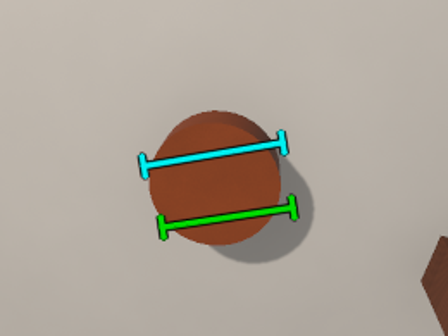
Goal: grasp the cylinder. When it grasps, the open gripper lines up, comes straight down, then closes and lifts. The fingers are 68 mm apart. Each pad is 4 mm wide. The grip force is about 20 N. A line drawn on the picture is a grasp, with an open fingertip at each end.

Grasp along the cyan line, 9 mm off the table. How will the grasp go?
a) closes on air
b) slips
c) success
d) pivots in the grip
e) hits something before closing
c
